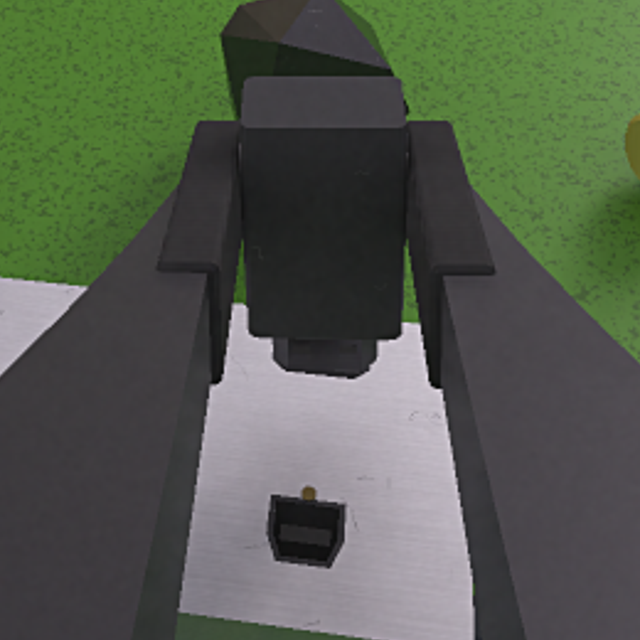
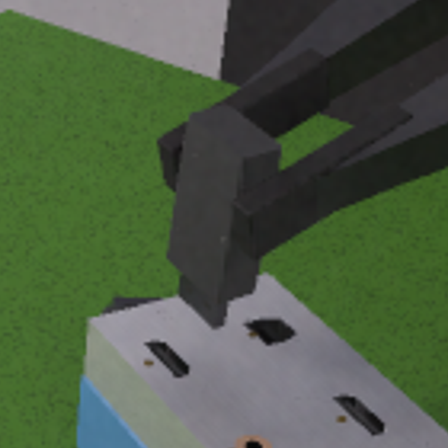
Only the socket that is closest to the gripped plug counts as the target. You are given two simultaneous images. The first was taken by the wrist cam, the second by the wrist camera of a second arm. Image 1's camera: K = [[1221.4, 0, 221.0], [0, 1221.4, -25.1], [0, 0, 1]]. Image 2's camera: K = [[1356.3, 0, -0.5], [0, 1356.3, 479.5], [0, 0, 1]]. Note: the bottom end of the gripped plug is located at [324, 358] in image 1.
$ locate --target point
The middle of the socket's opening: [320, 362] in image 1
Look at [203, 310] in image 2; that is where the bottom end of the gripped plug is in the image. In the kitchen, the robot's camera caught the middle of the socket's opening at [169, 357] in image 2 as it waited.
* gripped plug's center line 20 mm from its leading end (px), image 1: [323, 250]
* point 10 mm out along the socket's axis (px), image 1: [324, 314]
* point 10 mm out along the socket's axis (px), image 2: [173, 320]
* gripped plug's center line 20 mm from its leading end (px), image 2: [217, 232]
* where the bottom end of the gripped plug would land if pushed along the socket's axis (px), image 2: [198, 348]
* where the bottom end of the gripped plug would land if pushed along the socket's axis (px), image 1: [321, 407]

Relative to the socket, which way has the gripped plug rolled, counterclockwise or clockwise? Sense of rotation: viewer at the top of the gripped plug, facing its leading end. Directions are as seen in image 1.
counterclockwise

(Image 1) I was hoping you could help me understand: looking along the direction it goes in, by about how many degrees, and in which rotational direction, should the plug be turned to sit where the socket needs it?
4.4° clockwise

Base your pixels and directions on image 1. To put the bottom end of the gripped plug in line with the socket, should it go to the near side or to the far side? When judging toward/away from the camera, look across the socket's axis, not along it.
far side

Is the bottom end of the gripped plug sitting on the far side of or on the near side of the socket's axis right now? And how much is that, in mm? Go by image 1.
8 mm to the near side

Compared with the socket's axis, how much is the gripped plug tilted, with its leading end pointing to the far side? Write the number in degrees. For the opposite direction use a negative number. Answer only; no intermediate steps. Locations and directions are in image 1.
-0.5

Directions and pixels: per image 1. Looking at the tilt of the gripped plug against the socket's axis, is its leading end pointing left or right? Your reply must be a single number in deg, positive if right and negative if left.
3.3

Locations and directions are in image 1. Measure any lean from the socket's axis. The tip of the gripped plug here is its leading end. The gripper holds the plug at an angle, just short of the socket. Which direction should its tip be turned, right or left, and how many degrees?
Left, 3.3 degrees
